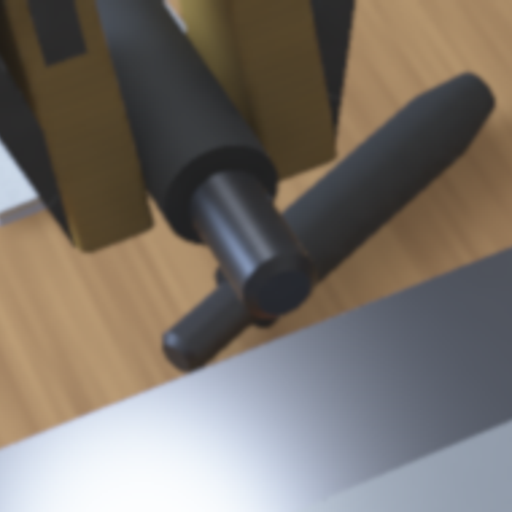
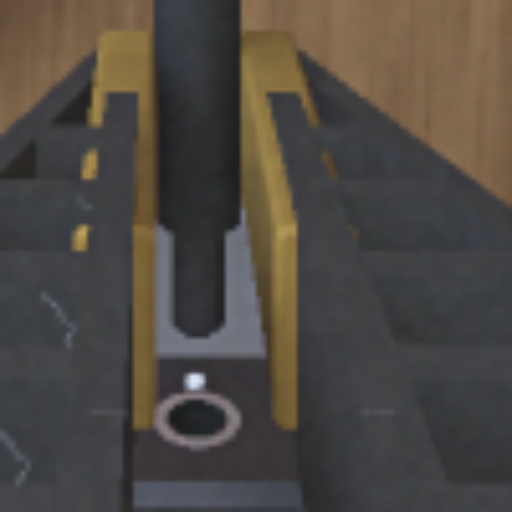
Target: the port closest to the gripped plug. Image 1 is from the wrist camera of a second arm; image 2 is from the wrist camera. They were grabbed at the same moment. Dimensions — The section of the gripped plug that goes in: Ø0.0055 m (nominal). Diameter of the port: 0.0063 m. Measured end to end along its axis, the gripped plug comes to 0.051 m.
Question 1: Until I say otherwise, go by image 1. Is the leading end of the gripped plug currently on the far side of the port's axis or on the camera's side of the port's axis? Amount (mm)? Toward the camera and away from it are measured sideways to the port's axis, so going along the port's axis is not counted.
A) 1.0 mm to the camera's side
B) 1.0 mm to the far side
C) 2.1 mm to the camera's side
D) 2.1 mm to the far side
C

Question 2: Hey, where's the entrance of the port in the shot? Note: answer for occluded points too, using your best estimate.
x=351, y=415

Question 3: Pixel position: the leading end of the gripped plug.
x=285, y=293

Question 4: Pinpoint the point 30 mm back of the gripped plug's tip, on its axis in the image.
x=122, y=42

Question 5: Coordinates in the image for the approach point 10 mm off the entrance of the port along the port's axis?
x=291, y=321

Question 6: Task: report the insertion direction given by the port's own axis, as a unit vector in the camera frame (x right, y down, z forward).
[0.49, 0.70, -0.53]

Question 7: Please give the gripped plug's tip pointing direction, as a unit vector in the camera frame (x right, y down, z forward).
[0.49, 0.69, -0.53]

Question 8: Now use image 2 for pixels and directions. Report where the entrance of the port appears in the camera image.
x=196, y=419

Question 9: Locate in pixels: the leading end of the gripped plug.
x=198, y=327

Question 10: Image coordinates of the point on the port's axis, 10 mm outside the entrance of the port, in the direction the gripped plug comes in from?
x=196, y=320

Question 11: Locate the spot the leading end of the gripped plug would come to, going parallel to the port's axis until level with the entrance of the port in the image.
x=198, y=432

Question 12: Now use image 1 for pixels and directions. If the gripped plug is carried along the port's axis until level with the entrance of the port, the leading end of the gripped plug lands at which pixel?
x=348, y=392
